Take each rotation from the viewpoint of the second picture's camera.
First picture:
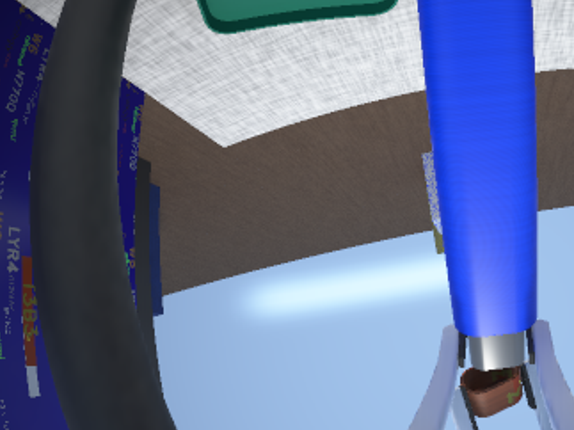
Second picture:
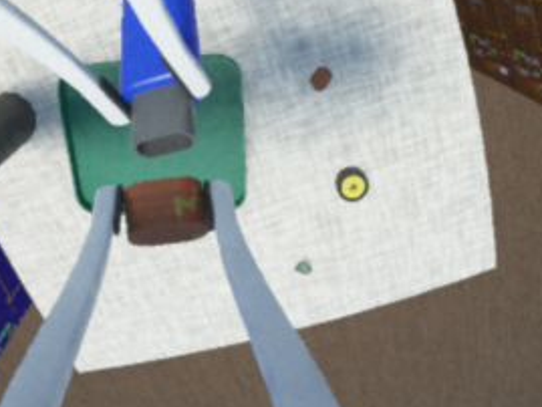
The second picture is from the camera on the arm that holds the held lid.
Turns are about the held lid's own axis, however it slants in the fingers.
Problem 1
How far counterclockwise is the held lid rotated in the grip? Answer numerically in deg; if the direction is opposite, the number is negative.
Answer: 0
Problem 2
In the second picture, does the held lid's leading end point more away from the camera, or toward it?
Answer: away
